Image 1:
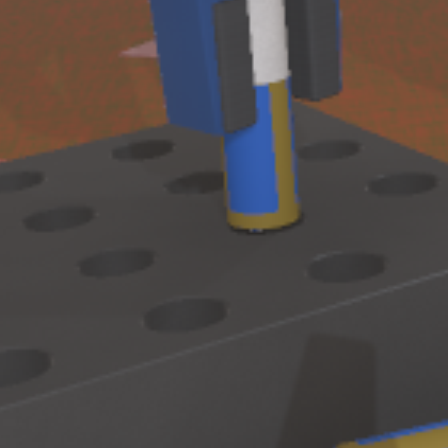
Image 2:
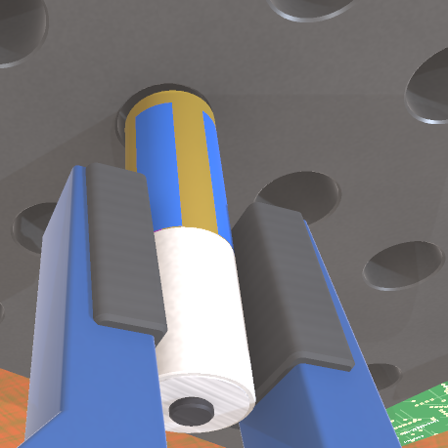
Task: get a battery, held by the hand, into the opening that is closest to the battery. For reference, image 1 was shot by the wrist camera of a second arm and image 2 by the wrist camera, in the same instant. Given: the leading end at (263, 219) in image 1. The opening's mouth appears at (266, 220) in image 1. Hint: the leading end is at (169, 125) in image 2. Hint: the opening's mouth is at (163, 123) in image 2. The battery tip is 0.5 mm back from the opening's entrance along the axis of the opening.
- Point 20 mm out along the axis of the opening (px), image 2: (177, 212)
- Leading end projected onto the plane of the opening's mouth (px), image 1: (264, 221)
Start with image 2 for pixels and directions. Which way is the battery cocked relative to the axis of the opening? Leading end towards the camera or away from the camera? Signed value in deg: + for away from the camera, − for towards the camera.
1
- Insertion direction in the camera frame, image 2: [0.00, -0.74, 0.67]
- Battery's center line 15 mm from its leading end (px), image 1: (257, 146)
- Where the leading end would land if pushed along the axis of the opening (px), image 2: (169, 123)
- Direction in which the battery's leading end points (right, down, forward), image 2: [0.05, -0.74, 0.67]
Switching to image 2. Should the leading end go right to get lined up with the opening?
No
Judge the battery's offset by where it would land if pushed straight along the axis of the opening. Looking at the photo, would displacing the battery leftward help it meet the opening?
Yes
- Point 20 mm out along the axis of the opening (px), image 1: (255, 124)
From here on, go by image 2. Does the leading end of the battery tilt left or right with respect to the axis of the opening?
Right
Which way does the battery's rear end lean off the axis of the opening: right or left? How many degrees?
Left, 3 degrees
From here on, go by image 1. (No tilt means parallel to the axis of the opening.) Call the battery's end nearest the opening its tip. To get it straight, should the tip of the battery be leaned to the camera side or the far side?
Lean it 3° to the far side.
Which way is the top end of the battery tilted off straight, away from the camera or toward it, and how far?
Away from the camera, 3 degrees
